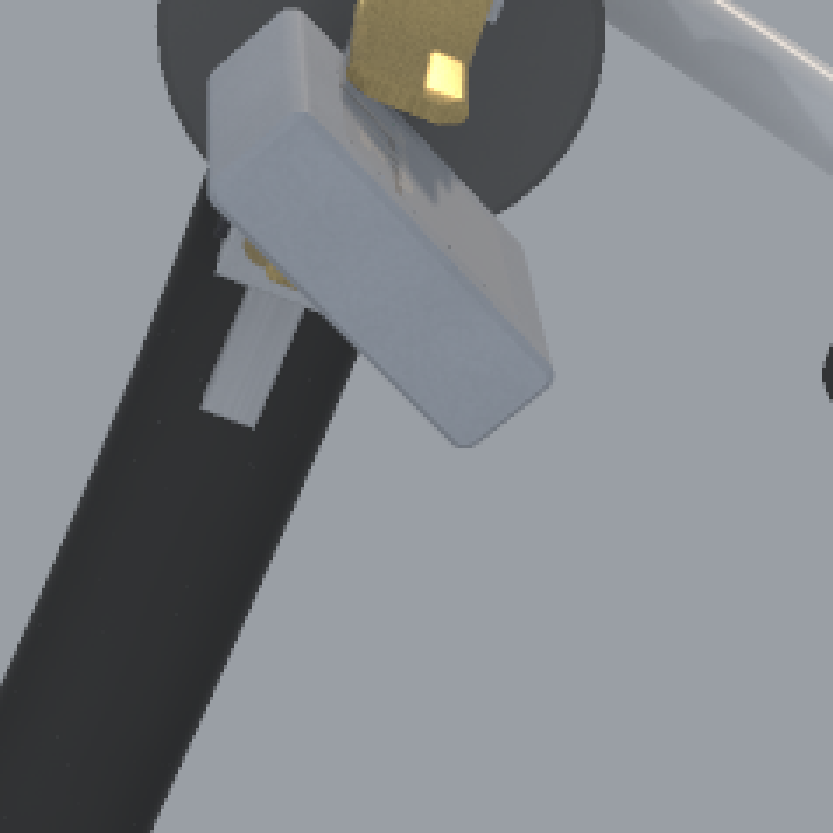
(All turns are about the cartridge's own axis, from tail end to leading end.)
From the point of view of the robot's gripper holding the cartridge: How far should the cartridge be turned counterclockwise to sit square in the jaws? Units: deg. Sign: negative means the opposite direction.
-27
